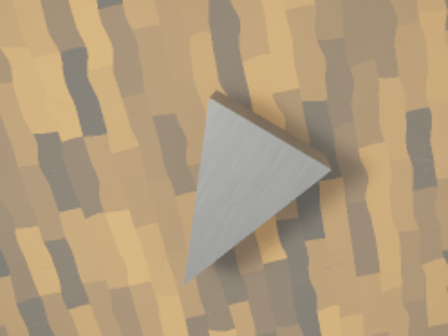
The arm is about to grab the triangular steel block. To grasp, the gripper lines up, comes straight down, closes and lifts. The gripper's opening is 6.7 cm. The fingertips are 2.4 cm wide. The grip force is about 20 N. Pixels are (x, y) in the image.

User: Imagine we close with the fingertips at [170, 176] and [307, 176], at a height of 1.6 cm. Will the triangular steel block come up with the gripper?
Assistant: No
